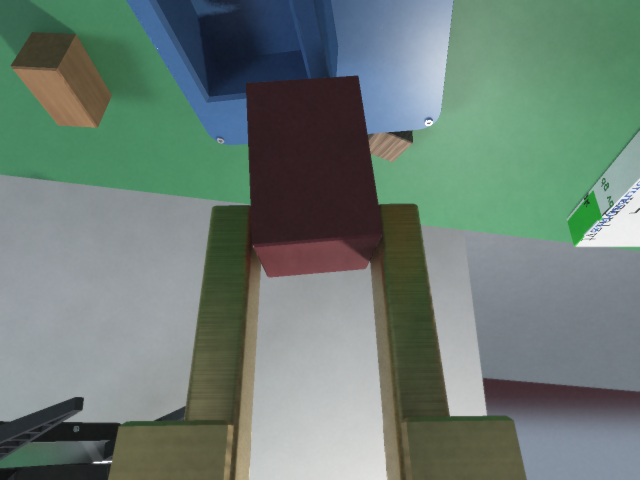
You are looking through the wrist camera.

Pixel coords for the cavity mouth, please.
(238, 46)
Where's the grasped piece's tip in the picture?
(303, 113)
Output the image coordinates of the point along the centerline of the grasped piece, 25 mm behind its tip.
(309, 177)
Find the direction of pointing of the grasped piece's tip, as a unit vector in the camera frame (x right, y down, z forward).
[-0.09, -0.94, 0.33]
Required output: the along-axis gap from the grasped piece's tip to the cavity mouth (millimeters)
14
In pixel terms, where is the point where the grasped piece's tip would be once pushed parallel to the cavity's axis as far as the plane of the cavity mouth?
(306, 84)
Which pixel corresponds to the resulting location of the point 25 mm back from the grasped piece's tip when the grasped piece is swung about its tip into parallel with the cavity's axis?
(297, 171)
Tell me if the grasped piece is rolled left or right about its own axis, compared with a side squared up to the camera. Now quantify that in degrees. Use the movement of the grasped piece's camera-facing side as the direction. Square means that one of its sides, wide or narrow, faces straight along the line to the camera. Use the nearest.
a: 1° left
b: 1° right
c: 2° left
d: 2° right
d
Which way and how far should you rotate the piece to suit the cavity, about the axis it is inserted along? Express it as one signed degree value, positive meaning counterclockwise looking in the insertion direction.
+11°
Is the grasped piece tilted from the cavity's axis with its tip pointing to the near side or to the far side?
near side
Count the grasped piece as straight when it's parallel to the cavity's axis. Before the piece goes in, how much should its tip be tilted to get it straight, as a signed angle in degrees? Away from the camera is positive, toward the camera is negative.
+6°
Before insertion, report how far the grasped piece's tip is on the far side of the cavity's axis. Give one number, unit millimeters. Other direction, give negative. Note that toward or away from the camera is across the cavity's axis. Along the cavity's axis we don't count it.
8
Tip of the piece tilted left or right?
Left
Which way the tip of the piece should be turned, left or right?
It should be turned to the right.
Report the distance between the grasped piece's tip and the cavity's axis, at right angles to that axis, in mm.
27
